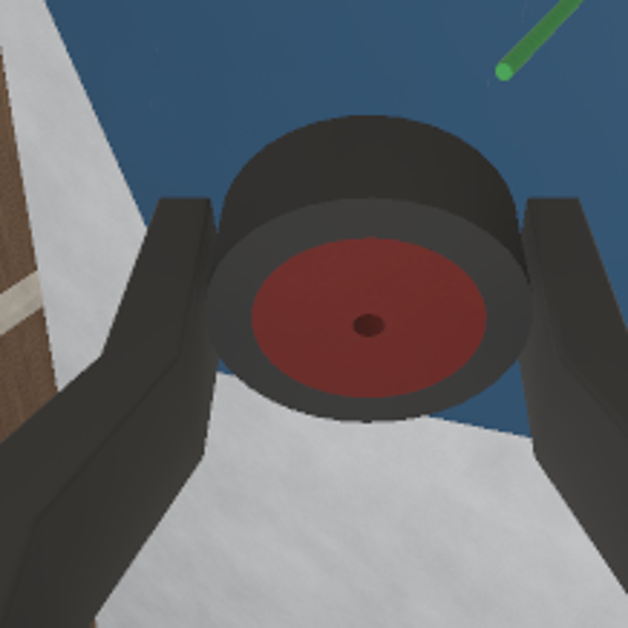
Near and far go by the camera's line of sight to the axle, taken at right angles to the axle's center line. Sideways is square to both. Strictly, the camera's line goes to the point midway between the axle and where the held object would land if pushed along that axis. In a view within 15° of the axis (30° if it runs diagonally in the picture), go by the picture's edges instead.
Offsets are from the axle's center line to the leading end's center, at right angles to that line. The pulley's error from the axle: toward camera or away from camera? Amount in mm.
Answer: Away from camera, 2.9 mm.
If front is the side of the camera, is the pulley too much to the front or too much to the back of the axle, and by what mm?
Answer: Too much to the back, 2.9 mm.
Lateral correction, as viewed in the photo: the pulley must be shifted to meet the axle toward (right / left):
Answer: Left
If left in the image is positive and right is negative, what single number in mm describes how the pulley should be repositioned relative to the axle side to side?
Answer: +2.7 mm
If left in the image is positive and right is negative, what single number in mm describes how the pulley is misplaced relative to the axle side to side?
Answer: -2.7 mm
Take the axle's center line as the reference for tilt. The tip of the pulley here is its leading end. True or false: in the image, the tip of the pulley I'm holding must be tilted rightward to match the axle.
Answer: True
